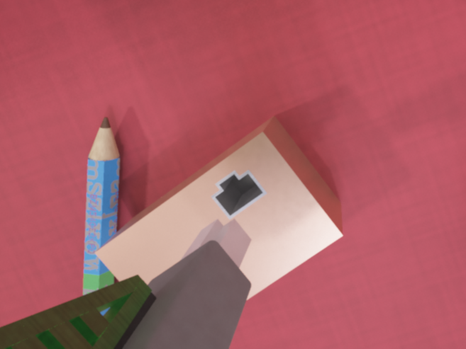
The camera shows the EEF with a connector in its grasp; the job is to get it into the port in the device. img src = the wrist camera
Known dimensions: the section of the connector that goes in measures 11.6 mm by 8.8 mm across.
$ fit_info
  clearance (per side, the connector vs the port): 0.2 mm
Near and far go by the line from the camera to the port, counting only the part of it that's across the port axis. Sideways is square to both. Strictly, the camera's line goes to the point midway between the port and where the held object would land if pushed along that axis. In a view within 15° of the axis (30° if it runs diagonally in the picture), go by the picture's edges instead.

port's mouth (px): (239, 194)
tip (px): (224, 241)
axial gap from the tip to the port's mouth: 20 mm
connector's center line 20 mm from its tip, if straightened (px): (195, 296)
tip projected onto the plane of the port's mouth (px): (243, 204)
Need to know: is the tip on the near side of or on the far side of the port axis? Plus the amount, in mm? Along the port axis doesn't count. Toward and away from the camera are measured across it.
2 mm to the far side
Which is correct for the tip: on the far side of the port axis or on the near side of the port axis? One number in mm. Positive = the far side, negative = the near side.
+2
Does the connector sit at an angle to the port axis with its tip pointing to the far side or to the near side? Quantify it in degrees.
3° to the near side
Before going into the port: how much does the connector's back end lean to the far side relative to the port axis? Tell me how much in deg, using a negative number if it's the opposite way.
+3
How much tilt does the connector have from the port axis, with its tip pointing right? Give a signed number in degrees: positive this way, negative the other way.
+1
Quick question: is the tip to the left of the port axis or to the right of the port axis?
right
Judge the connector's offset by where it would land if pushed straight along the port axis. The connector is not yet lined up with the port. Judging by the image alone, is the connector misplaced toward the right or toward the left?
Toward the right
